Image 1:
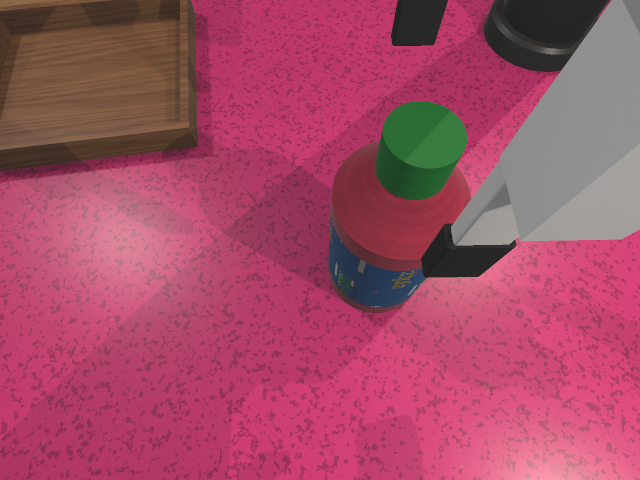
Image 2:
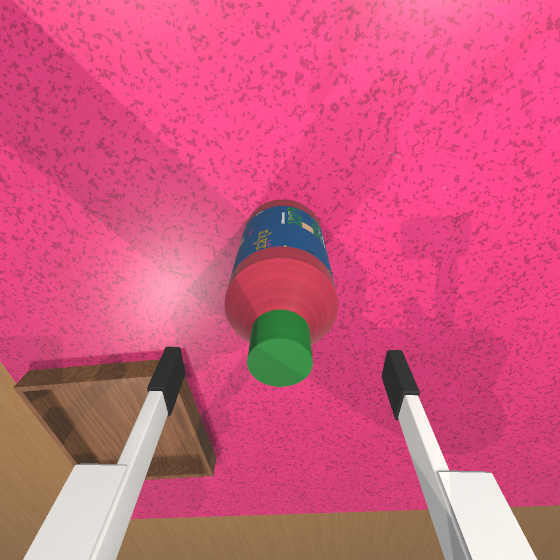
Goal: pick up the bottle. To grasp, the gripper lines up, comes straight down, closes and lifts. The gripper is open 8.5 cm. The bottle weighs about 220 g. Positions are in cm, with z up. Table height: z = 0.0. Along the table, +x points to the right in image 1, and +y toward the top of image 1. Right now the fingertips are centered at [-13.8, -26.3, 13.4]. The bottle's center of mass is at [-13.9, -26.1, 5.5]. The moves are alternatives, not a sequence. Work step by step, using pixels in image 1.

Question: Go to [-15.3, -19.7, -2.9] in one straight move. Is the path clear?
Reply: Path of the gripper's tip: [428, 137] to [346, 203]
Height above the table: 13.4 cm to -2.9 cm
After 4.2 cm, a finger hits the bottle at [414, 254].
Answer: No

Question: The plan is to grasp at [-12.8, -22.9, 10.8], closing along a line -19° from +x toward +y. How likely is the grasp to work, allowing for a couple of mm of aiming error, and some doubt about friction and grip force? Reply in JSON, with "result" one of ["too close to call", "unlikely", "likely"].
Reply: Open fingertips: [332, 88] and [525, 139]
Their height above the table: 10.8 cm
Way in: clear.
Between the pads: nothing. They close 1.0 cm to the side of it.
Answer: {"result": "unlikely"}

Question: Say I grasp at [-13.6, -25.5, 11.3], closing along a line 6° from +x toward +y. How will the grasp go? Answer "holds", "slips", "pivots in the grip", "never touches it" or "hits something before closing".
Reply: Open fingertips: [307, 166] and [521, 146]
Their height above the table: 11.3 cm
Way in: clear.
The fingers overlap it by 2.1 cm from their tips.
Width at the pads: 2.7 cm
Once gripped, the pads press on it head-on.
Weight: about 220 g
Center of mass: [386, 232], 0.6 cm horizontally from the middle of where it's gripped
The pads can hold that.
Answer: holds

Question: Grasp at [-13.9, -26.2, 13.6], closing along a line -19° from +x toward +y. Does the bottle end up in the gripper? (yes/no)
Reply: Open fingertips: [303, 97] and [558, 166]
Their height above the table: 13.6 cm
Way in: clear.
Between the pads: nothing. They close 0.2 cm short of it.
Answer: no

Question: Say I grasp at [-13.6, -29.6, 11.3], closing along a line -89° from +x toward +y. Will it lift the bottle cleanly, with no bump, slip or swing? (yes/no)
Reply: Open fingertips: [414, 151] and [448, 383]
Their height above the table: 11.3 cm
Way in: a finger hits the bottle at [406, 114].
Answer: no

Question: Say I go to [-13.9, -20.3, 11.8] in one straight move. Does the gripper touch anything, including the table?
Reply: Path of the gripper's tip: [428, 137] to [400, 51]
Height above the table: 13.4 cm to 11.8 cm
After 3.2 cm, a finger hits the bottle at [426, 180].
Answer: Yes

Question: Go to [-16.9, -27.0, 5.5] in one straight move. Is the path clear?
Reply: Path of the gripper's tip: [428, 137] to [328, 247]
Height above the table: 13.4 cm to 5.5 cm
Nothing is in the way.
Answer: Yes.

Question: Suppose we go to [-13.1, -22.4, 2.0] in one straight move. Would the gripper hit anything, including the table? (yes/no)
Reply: Path of the gripper's tip: [428, 137] to [385, 202]
Height above the table: 13.4 cm to 2.0 cm
After 4.3 cm, a finger hits the bottle at [413, 260].
Answer: yes
